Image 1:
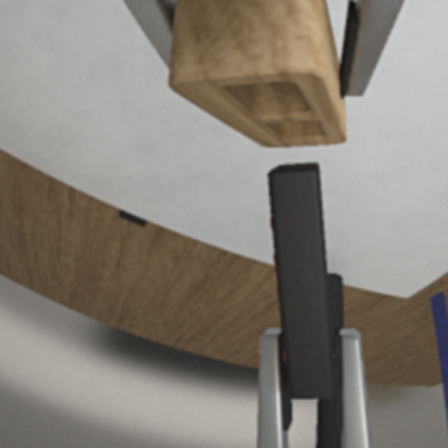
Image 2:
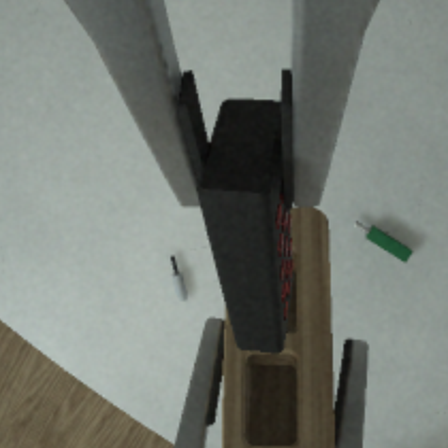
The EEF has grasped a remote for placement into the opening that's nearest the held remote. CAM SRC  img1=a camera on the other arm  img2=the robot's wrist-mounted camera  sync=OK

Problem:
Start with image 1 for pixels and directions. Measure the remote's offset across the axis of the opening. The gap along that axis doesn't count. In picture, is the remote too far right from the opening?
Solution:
No

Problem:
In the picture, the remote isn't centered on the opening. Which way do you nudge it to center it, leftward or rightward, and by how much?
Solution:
Rightward, 0.9 mm

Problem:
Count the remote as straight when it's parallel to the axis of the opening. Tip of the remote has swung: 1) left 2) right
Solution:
1

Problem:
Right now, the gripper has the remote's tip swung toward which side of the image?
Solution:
Left

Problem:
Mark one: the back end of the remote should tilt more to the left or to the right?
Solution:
left

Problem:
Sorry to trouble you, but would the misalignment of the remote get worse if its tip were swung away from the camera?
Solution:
No

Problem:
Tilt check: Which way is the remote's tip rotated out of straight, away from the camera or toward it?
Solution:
The tip is rotated 10° toward the camera.

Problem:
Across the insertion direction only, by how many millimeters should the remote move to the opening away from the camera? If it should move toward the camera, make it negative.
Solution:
+13.3 mm

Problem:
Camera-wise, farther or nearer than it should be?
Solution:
Nearer
